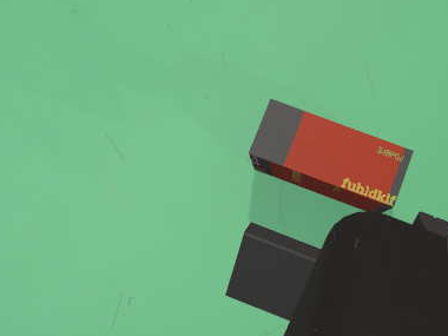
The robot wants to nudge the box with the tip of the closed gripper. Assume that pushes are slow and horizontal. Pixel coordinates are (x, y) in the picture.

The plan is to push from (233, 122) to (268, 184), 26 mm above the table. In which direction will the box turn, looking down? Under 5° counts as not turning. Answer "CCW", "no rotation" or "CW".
CCW
